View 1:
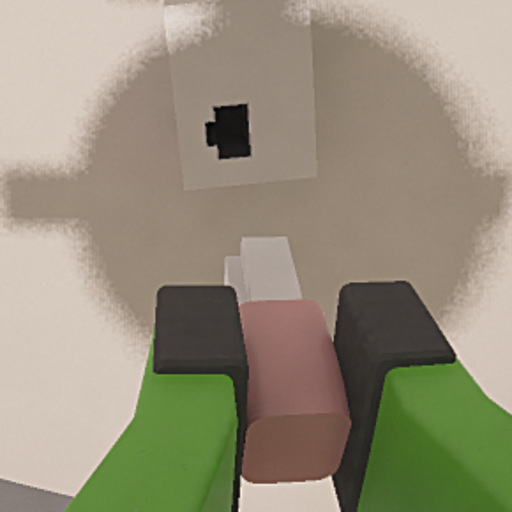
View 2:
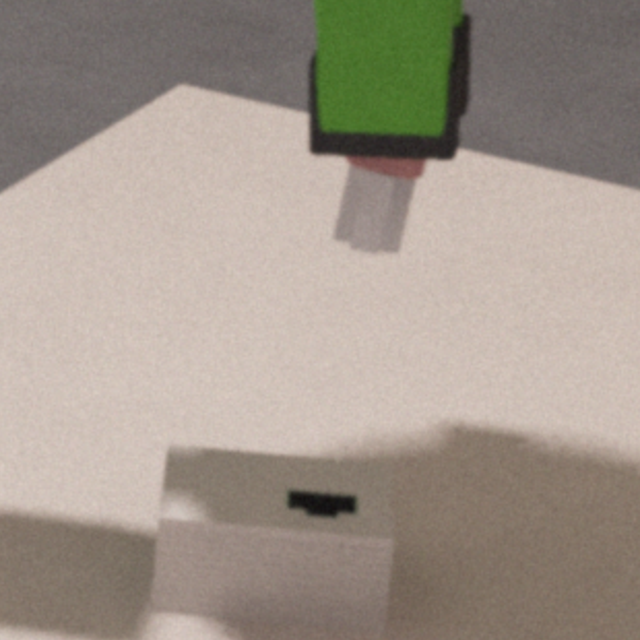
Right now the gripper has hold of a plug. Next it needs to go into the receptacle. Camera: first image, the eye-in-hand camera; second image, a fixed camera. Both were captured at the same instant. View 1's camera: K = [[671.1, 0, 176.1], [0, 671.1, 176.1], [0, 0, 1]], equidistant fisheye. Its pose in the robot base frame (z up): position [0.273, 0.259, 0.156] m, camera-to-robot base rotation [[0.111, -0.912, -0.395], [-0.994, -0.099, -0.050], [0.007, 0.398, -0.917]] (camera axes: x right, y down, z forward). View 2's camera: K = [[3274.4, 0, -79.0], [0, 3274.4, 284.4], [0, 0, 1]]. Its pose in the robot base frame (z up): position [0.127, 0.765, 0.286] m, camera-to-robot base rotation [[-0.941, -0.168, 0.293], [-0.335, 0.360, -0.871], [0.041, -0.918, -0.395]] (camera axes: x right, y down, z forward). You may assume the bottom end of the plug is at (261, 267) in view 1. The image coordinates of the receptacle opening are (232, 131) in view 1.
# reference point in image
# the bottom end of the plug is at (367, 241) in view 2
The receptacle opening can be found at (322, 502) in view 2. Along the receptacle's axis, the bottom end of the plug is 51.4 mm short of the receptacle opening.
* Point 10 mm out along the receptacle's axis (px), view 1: (236, 148)
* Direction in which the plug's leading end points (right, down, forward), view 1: [-0.02, -0.50, 0.87]
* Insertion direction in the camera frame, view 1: [-0.01, -0.40, 0.92]
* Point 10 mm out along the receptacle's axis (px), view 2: (327, 452)
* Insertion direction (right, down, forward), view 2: [-0.04, 0.92, 0.40]
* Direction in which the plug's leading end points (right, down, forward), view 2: [-0.15, 0.90, 0.41]
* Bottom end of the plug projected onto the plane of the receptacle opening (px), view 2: (340, 504)
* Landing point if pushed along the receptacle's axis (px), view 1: (232, 145)
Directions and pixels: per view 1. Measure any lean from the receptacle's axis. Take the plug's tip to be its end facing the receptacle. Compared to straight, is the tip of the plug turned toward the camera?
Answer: Yes
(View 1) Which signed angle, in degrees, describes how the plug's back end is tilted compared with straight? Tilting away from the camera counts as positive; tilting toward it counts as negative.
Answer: +6°
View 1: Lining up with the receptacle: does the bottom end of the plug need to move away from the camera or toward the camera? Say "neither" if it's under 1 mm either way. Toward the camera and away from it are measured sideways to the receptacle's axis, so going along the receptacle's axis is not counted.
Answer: Toward
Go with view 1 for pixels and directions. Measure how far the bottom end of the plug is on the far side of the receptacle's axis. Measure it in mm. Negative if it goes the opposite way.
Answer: 3
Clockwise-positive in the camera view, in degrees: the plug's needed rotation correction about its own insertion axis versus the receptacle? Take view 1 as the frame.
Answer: -6°
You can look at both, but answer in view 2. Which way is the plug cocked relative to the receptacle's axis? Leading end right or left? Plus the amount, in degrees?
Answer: Left, 7 degrees
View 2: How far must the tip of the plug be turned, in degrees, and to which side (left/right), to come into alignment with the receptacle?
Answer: 7 degrees, right
